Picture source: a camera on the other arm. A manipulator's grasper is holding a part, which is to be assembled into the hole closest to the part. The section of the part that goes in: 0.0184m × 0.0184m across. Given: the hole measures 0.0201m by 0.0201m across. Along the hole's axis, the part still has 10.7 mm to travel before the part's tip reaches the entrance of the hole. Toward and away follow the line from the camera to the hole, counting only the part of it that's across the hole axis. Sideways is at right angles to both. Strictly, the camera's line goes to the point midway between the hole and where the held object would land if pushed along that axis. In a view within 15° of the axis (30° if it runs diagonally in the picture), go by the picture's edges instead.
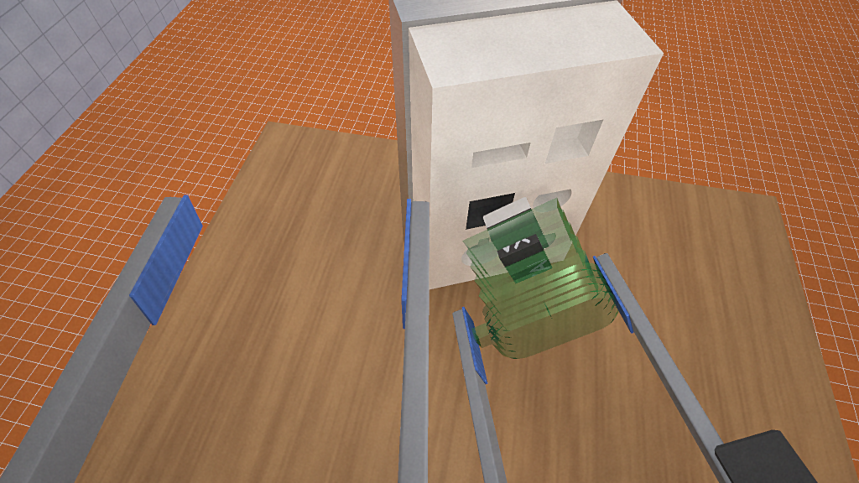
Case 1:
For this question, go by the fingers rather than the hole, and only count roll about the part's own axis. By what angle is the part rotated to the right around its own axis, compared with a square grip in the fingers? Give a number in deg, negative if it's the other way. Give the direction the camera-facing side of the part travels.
-3
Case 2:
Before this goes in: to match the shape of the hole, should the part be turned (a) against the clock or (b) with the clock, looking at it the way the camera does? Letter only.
b
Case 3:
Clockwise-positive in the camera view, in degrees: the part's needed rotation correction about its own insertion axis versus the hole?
26°
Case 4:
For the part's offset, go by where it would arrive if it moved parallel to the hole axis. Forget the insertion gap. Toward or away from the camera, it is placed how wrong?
Too much toward the camera
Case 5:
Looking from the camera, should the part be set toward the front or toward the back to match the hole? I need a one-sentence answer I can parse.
It should be set toward the back.
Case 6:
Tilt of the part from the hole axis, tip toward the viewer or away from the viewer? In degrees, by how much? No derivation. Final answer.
away, 9°
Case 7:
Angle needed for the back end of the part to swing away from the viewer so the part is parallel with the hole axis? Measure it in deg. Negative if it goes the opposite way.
9
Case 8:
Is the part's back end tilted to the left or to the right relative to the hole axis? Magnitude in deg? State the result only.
left, 1°
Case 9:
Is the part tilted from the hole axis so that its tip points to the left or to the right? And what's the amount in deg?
right, 1°
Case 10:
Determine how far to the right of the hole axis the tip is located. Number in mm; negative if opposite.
7
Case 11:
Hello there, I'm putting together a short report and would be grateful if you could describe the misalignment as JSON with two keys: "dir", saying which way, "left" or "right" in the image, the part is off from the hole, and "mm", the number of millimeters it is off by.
{"dir": "right", "mm": 7}
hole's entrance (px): (489, 211)
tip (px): (510, 219)
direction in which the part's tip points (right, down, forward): [-0.17, -0.74, 0.65]
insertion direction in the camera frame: [-0.25, -0.81, 0.54]
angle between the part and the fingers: 10°
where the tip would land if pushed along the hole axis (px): (502, 199)
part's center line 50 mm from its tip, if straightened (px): (559, 330)
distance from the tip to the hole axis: 9 mm
